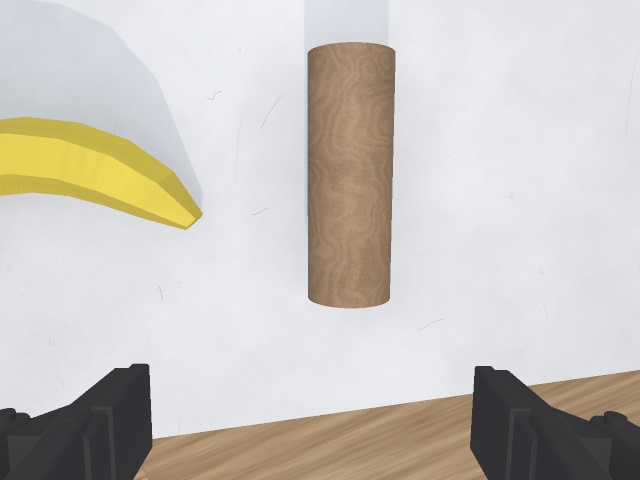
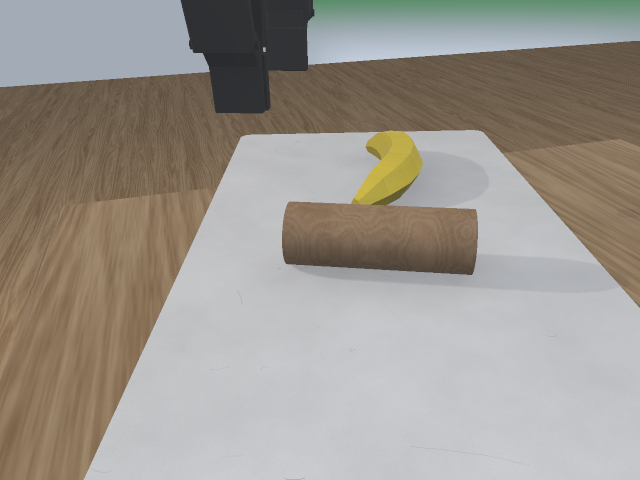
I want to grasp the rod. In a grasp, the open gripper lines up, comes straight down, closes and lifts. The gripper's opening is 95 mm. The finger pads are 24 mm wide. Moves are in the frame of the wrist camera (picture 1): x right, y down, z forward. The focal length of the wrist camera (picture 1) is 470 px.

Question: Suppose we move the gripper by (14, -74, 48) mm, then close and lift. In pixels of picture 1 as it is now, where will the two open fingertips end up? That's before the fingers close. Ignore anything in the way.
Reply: (229, 177) and (467, 179)

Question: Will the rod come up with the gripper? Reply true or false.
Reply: false
